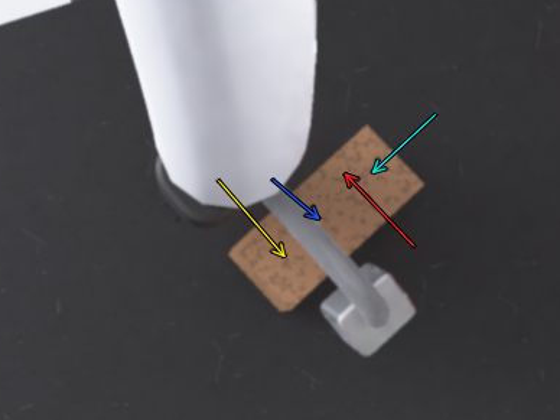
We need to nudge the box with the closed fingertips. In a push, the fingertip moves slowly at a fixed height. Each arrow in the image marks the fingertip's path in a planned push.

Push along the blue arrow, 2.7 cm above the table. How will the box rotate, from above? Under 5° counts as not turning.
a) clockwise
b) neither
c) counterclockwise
b
